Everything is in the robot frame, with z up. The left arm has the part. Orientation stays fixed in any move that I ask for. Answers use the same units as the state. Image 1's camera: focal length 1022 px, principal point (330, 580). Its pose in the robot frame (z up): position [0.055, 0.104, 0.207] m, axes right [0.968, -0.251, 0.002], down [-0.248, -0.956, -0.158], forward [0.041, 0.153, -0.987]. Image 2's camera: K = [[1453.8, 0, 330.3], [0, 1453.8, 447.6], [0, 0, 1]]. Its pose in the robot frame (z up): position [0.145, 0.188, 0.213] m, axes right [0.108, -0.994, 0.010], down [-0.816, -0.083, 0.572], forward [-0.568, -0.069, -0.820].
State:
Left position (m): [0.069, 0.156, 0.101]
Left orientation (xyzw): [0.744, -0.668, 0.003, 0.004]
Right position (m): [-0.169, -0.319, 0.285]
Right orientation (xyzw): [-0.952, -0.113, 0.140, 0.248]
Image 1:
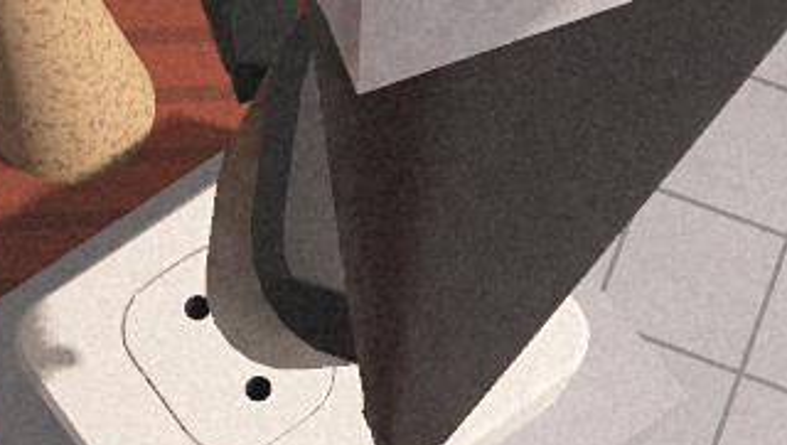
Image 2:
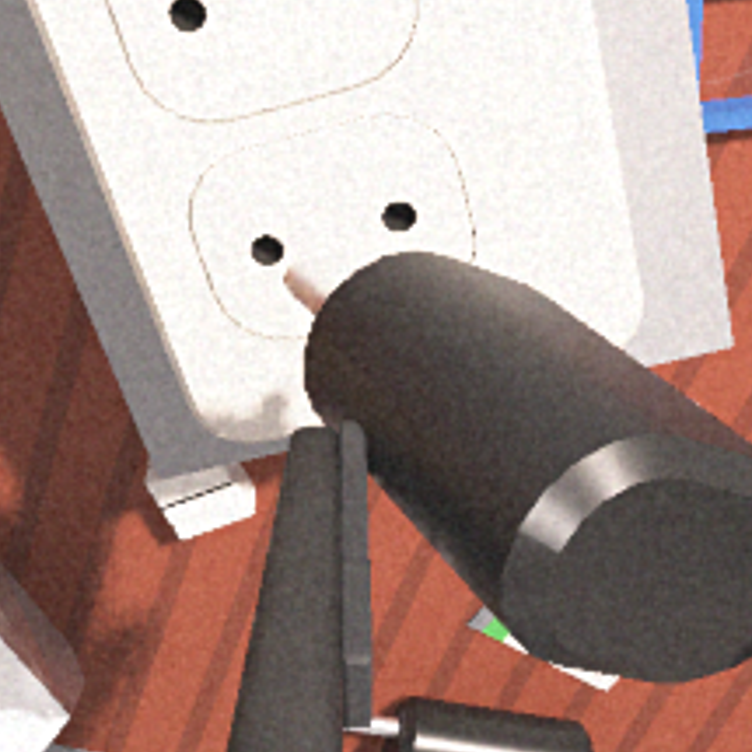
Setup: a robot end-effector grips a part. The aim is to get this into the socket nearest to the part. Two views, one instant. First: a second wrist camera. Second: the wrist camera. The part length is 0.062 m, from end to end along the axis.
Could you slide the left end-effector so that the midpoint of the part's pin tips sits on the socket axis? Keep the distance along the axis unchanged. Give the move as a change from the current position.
[-0.009, 0.003, 0.000]

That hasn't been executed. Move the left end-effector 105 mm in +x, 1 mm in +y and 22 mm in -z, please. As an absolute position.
[0.174, 0.157, 0.079]
